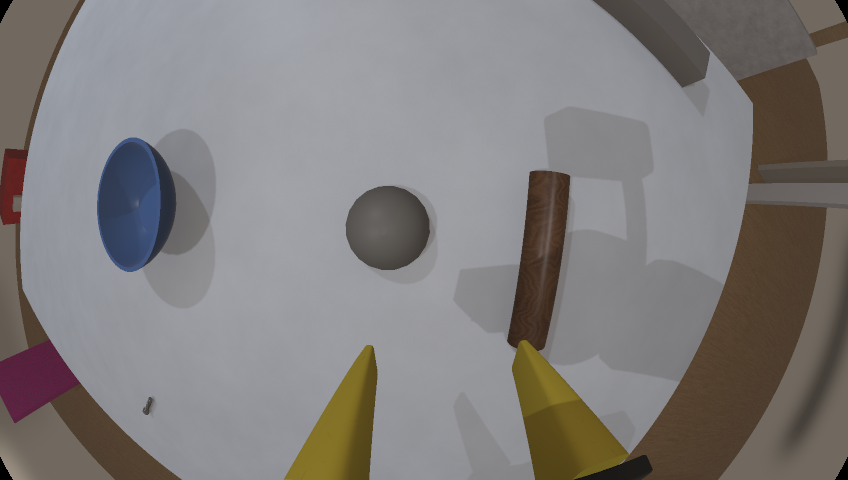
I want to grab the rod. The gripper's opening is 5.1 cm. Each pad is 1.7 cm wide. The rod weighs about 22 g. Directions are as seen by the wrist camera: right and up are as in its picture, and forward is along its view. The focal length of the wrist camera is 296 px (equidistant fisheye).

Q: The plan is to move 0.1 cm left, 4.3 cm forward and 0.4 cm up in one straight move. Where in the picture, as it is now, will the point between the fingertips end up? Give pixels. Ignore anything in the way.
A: [439, 317]

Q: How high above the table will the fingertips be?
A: 1.9 cm

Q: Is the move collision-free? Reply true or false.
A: true
